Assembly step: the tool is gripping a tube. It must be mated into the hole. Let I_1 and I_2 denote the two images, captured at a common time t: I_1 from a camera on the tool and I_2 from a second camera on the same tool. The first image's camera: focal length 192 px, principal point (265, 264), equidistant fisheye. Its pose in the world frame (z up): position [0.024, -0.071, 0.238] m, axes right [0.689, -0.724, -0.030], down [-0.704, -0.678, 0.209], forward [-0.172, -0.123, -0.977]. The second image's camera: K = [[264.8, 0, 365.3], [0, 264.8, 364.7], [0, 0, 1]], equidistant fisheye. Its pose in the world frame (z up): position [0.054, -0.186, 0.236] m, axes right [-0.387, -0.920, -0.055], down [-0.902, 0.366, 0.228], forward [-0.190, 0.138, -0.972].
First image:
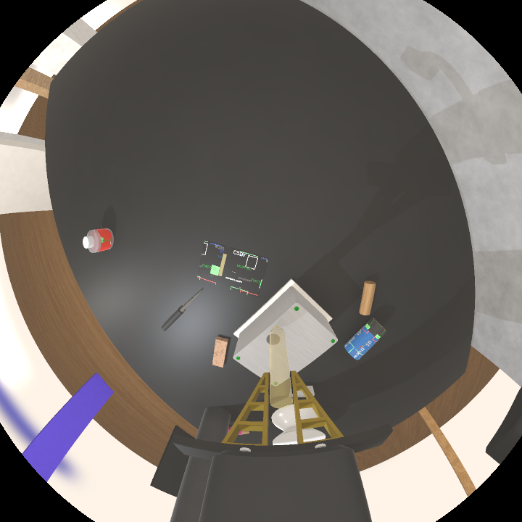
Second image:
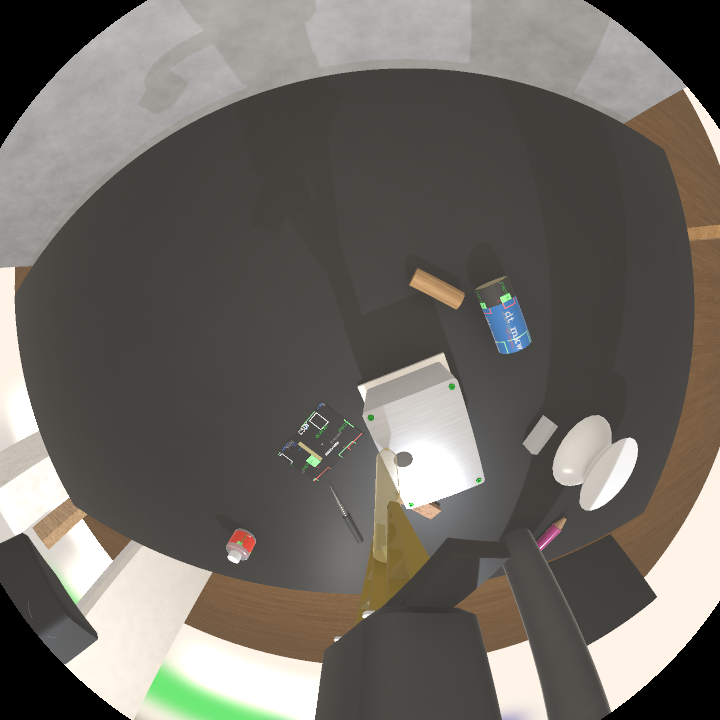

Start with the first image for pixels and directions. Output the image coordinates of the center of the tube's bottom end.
(276, 326)

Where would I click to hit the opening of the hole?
(273, 339)

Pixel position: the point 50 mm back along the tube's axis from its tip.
(278, 356)

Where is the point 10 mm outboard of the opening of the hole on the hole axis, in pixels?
(273, 344)

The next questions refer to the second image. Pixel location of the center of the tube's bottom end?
(386, 449)

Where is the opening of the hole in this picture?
(403, 459)

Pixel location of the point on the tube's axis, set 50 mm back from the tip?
(387, 490)

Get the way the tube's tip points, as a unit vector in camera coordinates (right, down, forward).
[0.05, -0.22, 0.97]

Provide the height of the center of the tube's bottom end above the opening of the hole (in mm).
0.2 mm

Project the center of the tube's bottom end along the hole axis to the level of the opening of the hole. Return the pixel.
(386, 449)

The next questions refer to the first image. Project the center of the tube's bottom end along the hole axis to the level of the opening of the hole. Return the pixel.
(276, 326)

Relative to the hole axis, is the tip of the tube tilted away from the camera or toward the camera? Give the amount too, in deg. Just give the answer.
0.0 degrees

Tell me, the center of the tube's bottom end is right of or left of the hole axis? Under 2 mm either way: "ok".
Right

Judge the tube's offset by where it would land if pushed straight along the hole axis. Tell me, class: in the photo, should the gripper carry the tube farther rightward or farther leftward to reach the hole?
It should carry it farther leftward.

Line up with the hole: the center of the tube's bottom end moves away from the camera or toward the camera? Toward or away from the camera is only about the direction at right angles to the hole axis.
Away

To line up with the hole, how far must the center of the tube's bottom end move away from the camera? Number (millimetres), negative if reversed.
16.5

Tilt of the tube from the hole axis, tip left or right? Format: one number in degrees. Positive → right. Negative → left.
-0.6

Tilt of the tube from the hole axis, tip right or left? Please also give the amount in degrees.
Left, 0.6 degrees
